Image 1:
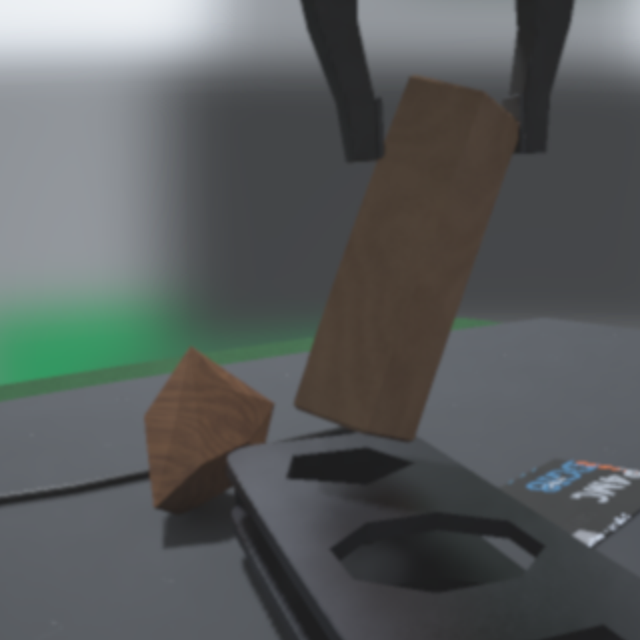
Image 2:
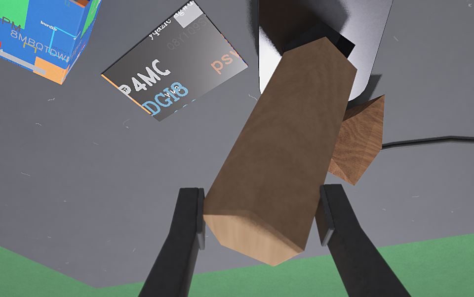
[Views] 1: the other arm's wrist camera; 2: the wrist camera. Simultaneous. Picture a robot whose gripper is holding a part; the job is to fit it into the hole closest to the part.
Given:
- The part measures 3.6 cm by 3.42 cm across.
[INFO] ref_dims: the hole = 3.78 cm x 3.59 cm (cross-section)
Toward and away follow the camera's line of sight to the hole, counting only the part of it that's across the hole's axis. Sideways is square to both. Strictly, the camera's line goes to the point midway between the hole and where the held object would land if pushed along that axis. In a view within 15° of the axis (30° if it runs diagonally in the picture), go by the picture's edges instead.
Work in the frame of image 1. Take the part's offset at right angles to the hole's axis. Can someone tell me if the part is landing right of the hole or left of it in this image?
It's landing right of it.

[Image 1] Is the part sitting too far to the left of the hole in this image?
No

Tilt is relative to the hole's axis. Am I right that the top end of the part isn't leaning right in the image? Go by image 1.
No

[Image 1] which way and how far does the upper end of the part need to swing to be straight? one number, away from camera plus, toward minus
-8°

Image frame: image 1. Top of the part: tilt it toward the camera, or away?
Toward
